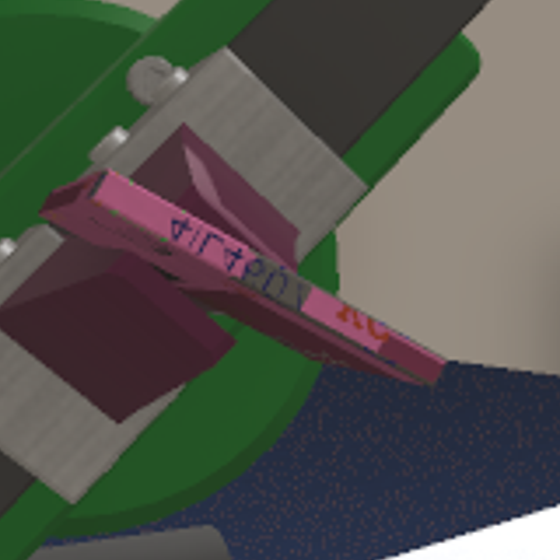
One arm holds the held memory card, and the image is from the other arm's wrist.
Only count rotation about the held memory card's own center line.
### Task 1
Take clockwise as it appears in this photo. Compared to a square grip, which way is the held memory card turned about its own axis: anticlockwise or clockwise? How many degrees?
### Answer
Anticlockwise, 13.6°
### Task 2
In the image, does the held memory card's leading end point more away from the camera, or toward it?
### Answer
Toward
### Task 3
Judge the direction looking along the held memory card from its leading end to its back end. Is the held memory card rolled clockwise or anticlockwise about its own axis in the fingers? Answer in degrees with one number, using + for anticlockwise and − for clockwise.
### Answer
13.6
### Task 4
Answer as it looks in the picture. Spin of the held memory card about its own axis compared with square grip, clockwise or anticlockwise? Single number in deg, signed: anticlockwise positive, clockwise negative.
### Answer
13.6
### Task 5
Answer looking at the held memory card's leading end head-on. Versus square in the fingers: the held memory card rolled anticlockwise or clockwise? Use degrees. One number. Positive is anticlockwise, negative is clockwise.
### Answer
13.6
